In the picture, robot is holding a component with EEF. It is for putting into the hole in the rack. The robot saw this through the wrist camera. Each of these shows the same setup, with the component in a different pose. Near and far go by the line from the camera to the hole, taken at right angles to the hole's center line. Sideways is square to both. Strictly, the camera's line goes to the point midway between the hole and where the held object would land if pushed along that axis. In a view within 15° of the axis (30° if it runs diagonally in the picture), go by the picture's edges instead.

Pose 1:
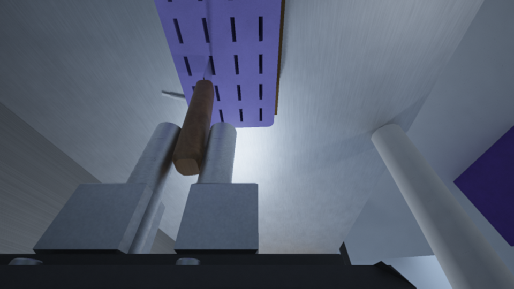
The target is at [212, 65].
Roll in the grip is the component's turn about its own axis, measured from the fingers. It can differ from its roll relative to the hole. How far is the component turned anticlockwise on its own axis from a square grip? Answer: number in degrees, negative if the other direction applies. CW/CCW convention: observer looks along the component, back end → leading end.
0
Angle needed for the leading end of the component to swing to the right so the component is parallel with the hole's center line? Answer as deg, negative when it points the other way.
2
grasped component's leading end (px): [210, 65]
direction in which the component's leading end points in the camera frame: [-0.11, -0.65, 0.75]
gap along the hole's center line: 5 mm

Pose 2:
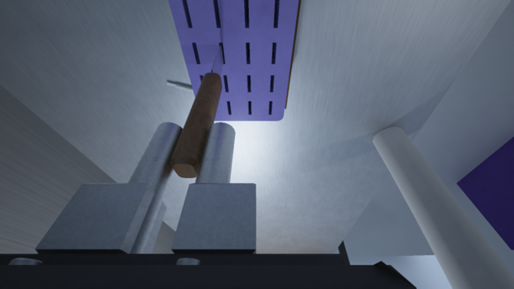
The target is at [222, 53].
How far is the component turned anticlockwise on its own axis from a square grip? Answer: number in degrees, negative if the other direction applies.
0
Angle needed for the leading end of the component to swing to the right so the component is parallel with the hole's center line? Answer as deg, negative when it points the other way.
0
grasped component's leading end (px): [222, 53]
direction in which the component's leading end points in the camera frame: [0.00, -0.73, 0.68]
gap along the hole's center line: 0 mm

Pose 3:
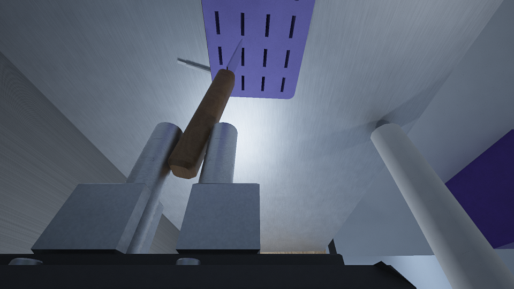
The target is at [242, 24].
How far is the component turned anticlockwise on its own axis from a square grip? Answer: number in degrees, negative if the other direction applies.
-8
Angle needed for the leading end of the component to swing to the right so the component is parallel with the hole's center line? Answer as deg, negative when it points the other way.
-8
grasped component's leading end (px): [241, 47]
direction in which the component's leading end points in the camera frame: [0.16, -0.76, 0.63]
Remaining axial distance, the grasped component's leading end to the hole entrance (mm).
Hard to tell from this far: probably 15 to 37 mm. A closer look would help.

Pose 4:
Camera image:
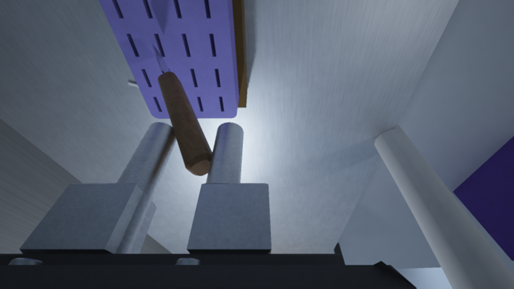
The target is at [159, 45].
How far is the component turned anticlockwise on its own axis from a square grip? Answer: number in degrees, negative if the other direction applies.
14
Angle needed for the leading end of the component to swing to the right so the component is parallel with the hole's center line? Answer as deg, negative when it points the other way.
27
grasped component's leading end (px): [158, 51]
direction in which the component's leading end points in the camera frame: [-0.45, -0.69, 0.57]
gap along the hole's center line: 13 mm

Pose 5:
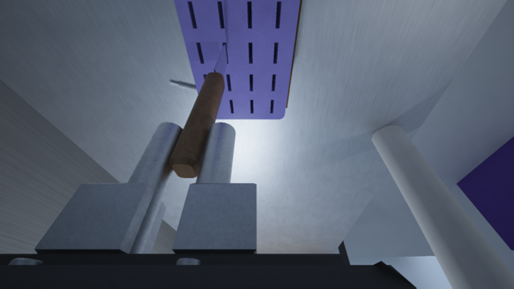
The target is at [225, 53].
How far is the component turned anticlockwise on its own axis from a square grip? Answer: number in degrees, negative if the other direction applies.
0
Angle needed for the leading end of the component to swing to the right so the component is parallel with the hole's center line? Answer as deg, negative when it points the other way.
-1
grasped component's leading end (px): [226, 53]
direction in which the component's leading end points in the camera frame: [0.03, -0.73, 0.68]
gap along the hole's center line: 6 mm

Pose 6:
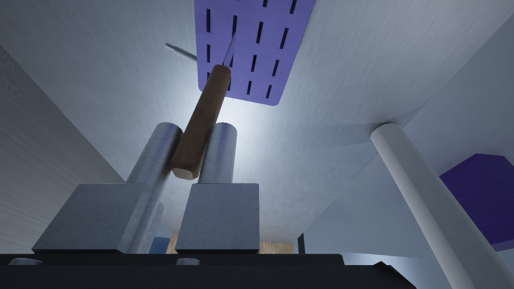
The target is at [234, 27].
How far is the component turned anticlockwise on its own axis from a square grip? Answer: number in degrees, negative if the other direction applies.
-12
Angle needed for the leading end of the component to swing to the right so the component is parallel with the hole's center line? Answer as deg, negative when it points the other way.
-2
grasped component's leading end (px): [235, 39]
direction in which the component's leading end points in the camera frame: [0.12, -0.80, 0.59]
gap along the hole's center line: 21 mm
